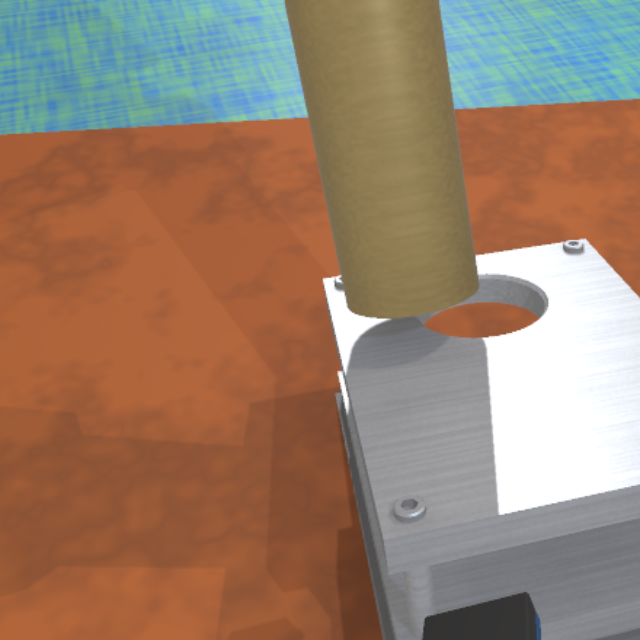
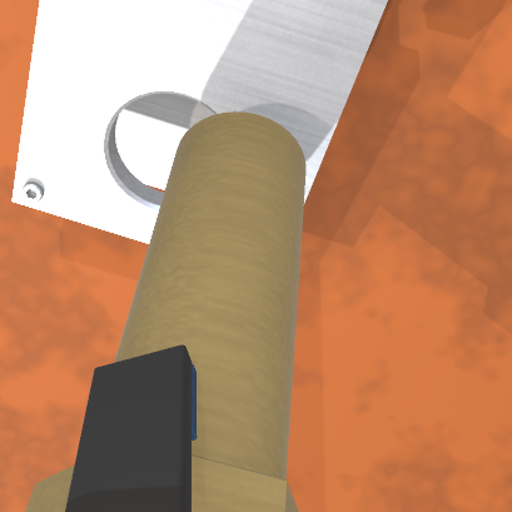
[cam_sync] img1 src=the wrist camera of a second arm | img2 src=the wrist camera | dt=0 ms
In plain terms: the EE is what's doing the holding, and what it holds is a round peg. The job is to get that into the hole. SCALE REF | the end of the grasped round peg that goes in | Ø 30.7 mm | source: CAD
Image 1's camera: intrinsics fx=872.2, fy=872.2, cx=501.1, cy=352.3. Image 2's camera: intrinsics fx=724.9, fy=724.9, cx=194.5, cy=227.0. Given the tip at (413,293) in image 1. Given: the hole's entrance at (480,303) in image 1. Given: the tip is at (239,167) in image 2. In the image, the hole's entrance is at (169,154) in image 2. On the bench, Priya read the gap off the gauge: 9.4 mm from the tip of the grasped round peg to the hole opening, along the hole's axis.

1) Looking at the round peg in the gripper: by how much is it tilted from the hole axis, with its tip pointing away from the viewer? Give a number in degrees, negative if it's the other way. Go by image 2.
-9

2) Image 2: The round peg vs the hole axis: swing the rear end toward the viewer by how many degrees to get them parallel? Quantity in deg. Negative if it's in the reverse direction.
9

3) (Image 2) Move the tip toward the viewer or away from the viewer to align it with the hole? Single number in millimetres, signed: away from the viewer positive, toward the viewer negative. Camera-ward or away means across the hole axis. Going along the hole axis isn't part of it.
7.7

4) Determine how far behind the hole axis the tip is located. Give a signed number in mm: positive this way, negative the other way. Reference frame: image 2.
-7.7

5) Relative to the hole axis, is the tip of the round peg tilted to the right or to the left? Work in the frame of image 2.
Left
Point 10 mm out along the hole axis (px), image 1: (478,267)
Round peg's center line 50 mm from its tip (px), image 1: (374,68)
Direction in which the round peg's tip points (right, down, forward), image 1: [0.12, 0.91, 0.39]
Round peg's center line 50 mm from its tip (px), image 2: (210,331)
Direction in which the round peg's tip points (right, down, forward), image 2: [0.15, -0.66, 0.74]
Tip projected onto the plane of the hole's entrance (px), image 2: (243,150)
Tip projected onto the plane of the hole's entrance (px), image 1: (417,329)

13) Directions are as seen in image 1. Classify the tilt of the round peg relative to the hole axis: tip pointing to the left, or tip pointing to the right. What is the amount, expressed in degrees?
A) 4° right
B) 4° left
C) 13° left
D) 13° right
A

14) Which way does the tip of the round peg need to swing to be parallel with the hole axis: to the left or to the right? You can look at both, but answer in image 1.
Left
